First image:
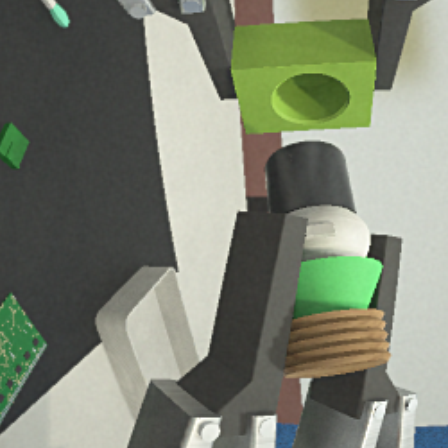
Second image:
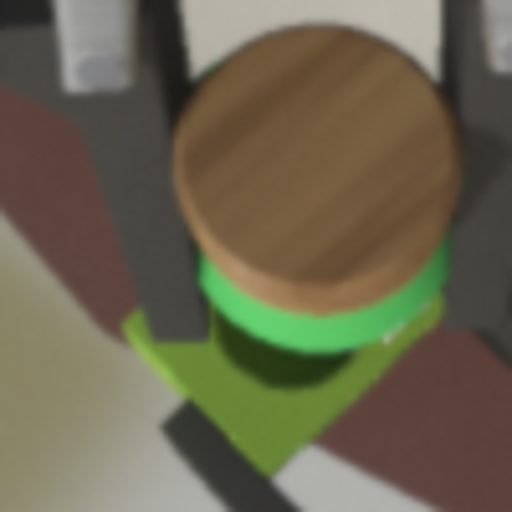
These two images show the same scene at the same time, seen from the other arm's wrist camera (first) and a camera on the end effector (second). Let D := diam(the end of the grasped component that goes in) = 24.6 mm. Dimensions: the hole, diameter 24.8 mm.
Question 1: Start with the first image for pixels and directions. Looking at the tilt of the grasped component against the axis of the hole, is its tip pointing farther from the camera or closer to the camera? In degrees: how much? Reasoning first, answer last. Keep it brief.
If it were straight, the grasped component would be seen about 57° from end-on
It's seen about 59° from end-on
Its tail end leans 59 - 57 = 2° farther from the camera, so its tip points closer to the camera
Answer: Closer, 2°
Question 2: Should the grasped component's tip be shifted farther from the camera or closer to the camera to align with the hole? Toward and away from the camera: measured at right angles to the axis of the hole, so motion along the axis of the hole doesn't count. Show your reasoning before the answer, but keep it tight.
Tip at (304, 162), hole at (310, 100)
Gap along the axis ≈ 26.2 mm
Pushed straight in, it lands at (301, 96)
Its miss has a component of 4.0 px closer to the camera
Scale that way ≈ 1.93 px/mm
Offset = 4.0 / 1.93 = 2.1 mm
Answer: Farther
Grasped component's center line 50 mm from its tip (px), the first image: (329, 325)
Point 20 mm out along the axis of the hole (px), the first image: (313, 149)
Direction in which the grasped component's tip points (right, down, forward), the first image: [-0.13, -0.83, 0.54]
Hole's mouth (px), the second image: (292, 308)
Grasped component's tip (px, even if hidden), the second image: (326, 269)
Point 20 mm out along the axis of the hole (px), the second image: (299, 282)
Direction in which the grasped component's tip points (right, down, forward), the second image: [0.03, 0.05, 1.00]
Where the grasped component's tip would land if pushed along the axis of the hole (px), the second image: (314, 305)
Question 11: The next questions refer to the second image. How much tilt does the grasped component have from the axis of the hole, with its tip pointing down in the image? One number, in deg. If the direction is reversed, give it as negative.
-2
